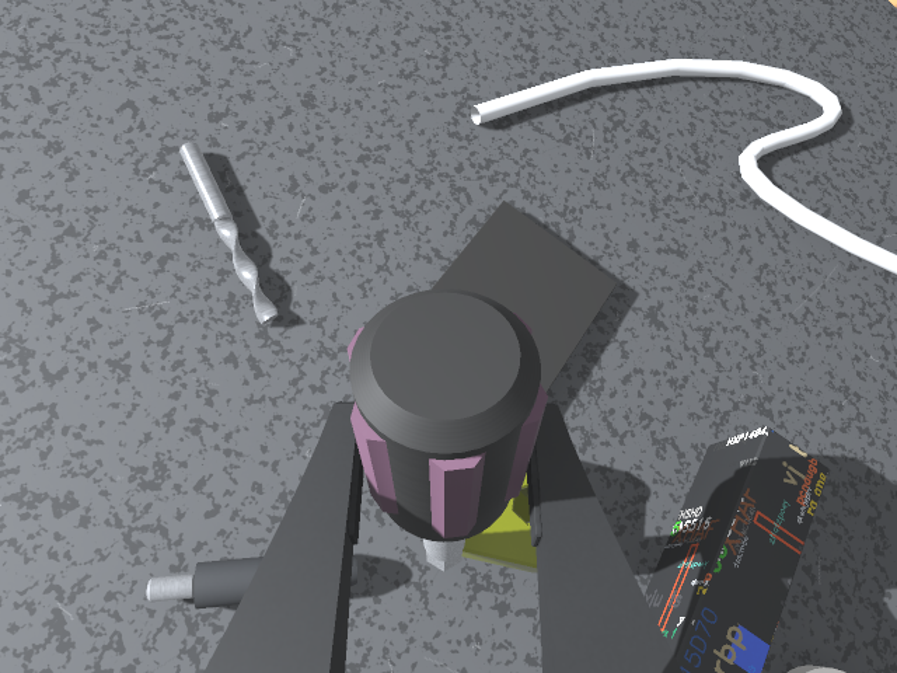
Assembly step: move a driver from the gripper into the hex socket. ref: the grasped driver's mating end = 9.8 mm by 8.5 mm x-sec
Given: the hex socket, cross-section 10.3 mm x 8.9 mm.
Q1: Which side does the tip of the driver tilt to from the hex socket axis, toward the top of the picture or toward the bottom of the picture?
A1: Down
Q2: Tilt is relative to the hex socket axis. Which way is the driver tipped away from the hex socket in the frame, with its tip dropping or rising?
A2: dropping
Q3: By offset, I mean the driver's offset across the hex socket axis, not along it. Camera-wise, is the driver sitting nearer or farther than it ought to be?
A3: nearer
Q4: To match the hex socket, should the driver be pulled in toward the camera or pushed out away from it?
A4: Pushed out
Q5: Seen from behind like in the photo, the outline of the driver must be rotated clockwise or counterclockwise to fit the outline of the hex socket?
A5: clockwise
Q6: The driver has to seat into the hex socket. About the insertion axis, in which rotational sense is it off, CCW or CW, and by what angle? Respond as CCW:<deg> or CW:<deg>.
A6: CCW:9
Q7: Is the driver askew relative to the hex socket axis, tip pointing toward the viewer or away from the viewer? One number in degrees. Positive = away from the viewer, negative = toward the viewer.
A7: 9
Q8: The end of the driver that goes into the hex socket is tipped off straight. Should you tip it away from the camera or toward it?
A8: toward
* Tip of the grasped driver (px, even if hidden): [444, 551]
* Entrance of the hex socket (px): [531, 503]
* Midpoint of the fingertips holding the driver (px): [445, 408]
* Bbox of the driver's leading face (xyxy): [429, 535, 459, 568]
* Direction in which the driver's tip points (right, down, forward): [0.01, 0.56, 0.83]
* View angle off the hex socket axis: 22 degrees
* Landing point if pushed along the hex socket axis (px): [440, 552]
